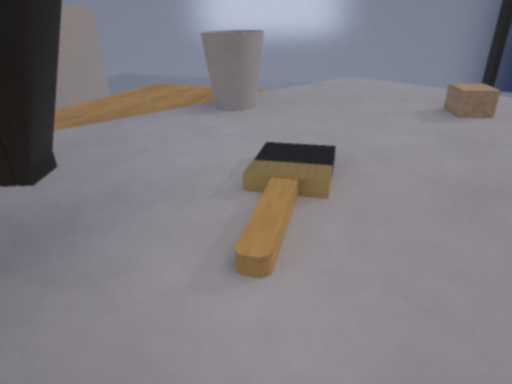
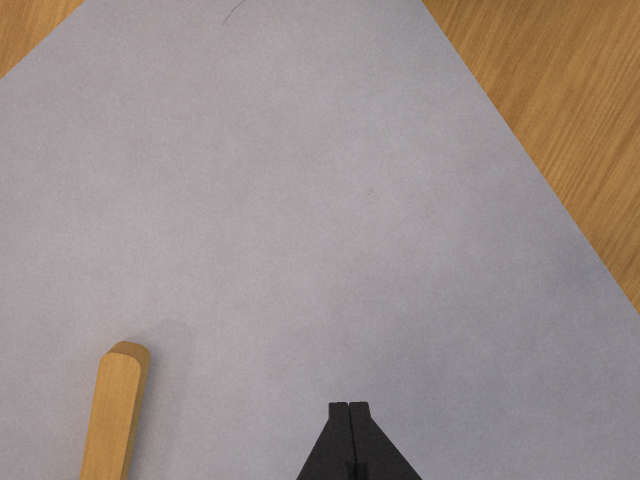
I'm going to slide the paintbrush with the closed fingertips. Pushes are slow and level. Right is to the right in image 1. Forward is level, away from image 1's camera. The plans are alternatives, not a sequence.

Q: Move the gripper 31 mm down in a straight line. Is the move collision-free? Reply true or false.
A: true

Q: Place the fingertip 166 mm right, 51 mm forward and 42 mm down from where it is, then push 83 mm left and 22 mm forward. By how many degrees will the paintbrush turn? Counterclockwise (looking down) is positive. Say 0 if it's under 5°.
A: -48

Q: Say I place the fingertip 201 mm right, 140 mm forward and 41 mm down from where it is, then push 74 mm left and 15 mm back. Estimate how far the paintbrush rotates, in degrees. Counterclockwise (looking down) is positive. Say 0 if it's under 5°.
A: 22

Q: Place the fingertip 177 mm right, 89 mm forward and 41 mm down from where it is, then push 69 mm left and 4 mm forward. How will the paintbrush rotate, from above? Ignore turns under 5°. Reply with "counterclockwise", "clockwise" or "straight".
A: counterclockwise

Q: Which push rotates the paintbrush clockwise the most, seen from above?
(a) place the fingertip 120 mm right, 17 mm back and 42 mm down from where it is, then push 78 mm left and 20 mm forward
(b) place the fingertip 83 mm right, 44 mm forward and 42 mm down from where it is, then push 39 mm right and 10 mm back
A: (a)

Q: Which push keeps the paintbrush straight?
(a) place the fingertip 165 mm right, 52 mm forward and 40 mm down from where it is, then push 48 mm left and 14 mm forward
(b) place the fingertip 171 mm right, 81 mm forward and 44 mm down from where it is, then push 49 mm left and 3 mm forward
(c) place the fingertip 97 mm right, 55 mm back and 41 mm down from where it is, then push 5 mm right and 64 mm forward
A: (c)

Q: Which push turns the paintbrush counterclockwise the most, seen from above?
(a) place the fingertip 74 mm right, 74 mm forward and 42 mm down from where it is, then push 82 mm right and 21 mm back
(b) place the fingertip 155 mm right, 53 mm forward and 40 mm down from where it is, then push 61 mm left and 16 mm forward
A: (a)

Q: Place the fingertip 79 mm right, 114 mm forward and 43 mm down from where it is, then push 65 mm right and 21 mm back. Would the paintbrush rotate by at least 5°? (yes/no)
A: yes
